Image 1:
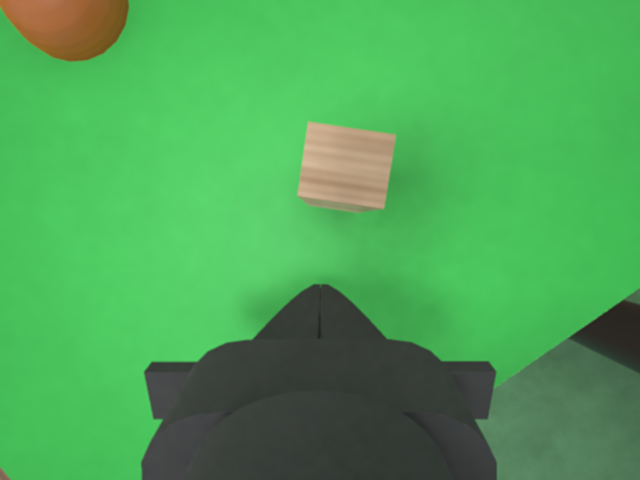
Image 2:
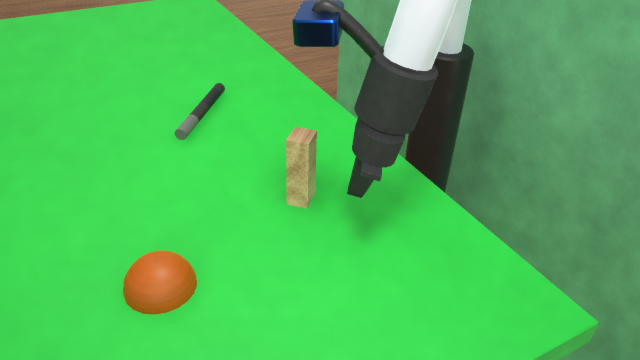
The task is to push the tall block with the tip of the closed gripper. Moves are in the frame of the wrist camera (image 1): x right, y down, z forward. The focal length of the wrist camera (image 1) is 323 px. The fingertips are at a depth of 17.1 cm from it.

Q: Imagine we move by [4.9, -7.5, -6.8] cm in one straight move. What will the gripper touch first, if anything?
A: The tall block

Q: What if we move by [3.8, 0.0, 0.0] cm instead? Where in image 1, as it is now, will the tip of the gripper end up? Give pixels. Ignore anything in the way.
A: [391, 297]

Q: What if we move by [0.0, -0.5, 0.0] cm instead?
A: [320, 287]
